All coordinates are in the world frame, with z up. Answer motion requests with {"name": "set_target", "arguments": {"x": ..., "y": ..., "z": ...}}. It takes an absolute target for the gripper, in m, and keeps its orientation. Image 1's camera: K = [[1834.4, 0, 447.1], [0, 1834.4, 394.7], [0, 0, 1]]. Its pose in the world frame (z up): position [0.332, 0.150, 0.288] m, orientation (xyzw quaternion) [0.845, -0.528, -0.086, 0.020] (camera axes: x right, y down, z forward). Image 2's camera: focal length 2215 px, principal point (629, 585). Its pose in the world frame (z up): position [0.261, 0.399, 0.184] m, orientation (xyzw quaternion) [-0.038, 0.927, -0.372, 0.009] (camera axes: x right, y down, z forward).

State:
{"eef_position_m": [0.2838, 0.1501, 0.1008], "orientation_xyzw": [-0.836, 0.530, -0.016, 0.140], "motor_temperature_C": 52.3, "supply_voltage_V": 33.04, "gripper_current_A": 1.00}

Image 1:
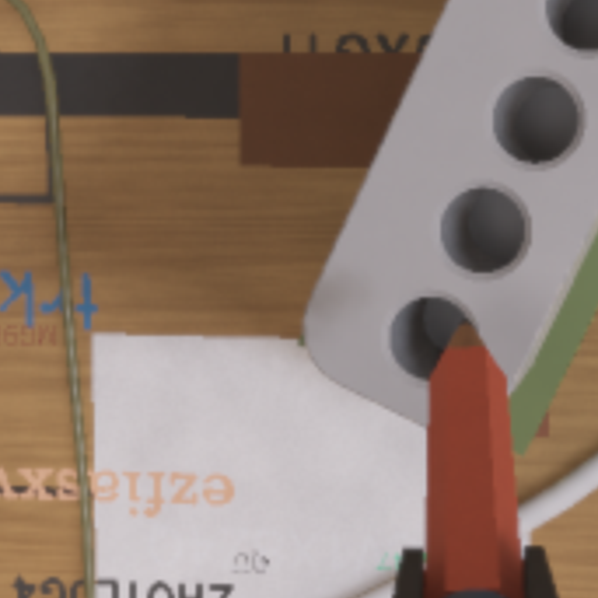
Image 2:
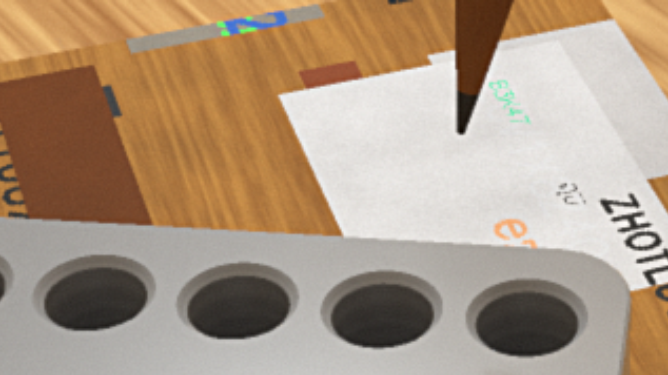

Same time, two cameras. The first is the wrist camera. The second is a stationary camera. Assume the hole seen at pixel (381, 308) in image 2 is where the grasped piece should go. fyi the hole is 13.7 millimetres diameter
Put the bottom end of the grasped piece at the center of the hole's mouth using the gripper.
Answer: {"name": "set_target", "arguments": {"x": 0.2947, "y": 0.1557, "z": 0.0762}}
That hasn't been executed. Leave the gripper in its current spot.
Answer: {"name": "set_target", "arguments": {"x": 0.2838, "y": 0.1501, "z": 0.1008}}
